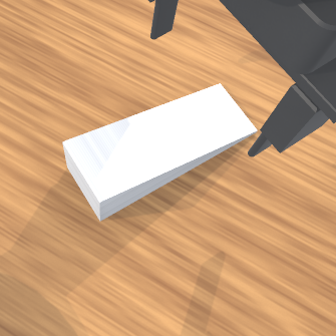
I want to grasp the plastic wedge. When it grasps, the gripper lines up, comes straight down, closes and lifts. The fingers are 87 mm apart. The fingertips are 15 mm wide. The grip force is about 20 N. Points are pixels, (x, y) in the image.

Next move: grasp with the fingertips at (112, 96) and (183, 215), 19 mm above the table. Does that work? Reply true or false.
true
